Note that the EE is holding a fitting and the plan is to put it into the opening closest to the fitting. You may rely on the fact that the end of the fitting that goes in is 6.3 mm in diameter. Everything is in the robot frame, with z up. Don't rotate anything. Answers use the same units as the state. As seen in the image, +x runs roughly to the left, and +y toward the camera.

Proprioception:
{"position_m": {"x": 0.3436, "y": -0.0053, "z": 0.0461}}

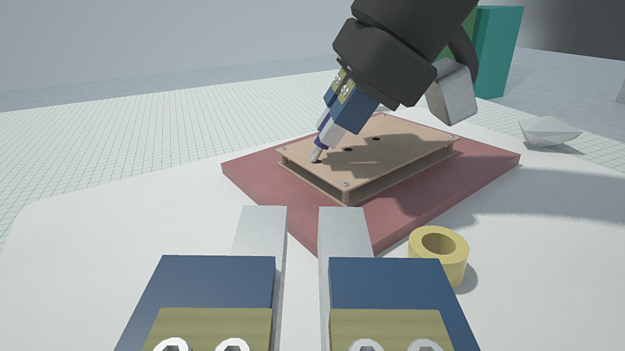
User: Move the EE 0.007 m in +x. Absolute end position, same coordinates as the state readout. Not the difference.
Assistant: {"x": 0.3506, "y": -0.0053, "z": 0.0461}
